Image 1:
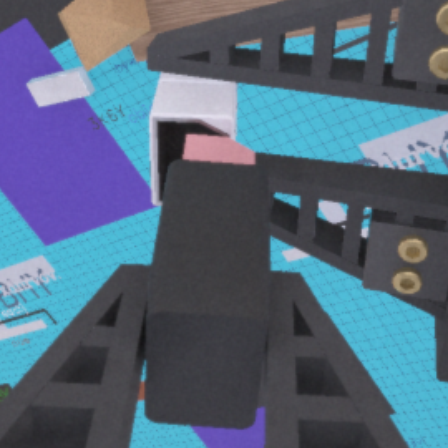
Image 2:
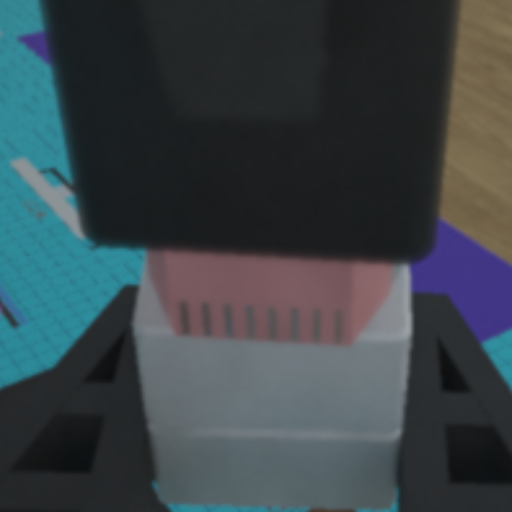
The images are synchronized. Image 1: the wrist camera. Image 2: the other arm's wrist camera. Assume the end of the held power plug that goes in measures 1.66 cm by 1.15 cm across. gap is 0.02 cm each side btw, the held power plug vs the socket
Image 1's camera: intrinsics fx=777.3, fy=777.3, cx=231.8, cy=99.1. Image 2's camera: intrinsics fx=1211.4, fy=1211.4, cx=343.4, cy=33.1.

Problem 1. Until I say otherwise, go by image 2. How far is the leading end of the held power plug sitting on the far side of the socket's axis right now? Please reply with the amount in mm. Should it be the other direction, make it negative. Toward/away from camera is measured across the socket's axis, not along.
-4.9
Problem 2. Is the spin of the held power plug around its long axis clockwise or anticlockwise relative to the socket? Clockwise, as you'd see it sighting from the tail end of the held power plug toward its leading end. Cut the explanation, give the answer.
Clockwise
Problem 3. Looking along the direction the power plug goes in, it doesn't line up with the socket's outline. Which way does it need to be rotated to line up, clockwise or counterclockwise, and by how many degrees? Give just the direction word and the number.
counterclockwise 2.6
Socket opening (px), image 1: [191, 163]
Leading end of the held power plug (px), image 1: [218, 176]
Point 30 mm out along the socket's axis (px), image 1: [173, 282]
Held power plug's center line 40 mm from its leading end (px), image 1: [204, 360]
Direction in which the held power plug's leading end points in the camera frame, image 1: [0.03, -0.49, 0.87]
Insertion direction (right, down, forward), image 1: [0.04, -0.49, 0.87]
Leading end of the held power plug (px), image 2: [271, 274]
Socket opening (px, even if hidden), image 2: [277, 254]
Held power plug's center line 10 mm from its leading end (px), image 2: [268, 175]
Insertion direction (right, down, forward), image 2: [-0.02, 0.78, 0.63]
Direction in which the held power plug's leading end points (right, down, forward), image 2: [-0.02, 0.77, 0.64]
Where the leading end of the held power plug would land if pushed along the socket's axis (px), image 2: [272, 307]
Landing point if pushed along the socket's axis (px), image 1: [219, 165]
